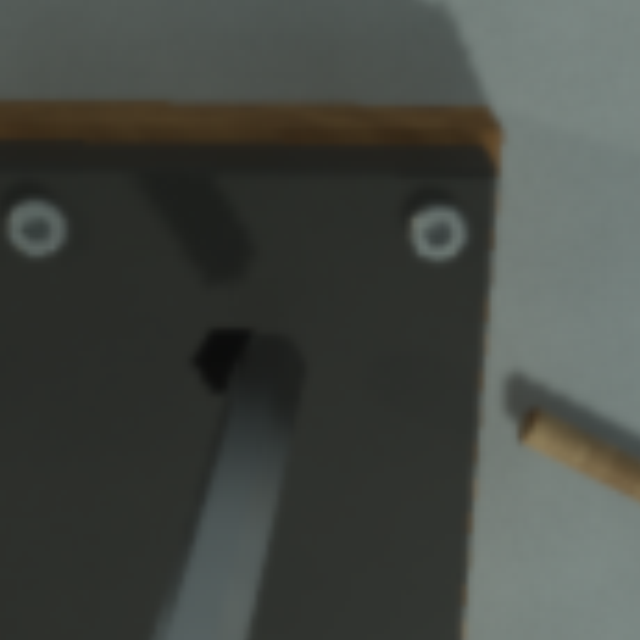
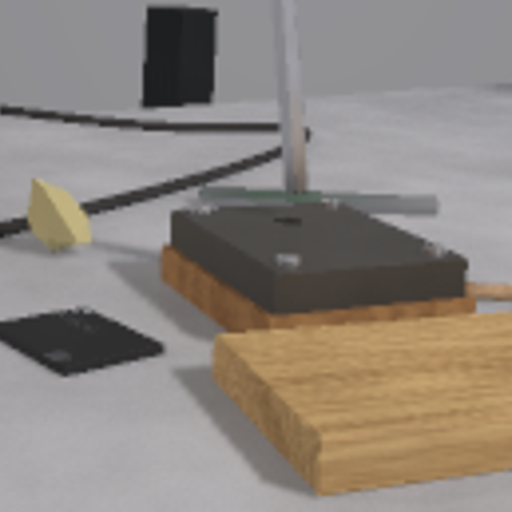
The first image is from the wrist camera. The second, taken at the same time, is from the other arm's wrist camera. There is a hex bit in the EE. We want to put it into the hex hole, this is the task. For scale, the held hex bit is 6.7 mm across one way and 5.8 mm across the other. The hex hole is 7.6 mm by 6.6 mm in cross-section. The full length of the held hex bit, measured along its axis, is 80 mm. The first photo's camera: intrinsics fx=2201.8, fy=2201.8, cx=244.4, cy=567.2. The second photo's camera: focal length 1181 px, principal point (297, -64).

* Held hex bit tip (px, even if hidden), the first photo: (271, 362)
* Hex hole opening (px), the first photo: (231, 360)
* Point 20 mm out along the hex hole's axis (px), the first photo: (238, 442)
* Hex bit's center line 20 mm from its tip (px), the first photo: (247, 453)
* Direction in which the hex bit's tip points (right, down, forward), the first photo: [0.11, -0.47, 0.87]
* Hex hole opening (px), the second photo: (287, 220)
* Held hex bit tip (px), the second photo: (296, 190)
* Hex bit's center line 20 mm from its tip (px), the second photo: (291, 113)
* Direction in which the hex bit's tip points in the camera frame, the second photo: [0.07, 0.99, 0.08]
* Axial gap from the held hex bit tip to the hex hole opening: 0.69 cm
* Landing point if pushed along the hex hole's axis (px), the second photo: (295, 217)
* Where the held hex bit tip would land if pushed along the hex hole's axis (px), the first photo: (268, 336)
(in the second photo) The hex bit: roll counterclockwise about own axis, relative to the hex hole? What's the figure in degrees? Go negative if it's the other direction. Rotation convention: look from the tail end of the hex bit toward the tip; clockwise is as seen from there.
0.0
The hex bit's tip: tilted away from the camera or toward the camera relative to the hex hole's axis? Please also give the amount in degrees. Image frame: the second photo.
Away, 5.8°
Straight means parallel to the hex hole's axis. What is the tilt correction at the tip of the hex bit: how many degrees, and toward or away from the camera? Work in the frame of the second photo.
5.8° toward the camera
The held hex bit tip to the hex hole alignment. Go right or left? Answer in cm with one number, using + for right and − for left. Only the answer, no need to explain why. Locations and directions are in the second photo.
-0.20
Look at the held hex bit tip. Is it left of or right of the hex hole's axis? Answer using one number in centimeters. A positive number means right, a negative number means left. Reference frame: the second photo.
0.20
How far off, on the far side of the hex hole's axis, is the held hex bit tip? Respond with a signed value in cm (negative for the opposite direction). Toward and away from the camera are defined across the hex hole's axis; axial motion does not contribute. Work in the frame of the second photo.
0.39
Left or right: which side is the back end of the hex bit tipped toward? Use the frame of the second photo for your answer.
Left
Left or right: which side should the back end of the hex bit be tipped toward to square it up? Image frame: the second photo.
Right
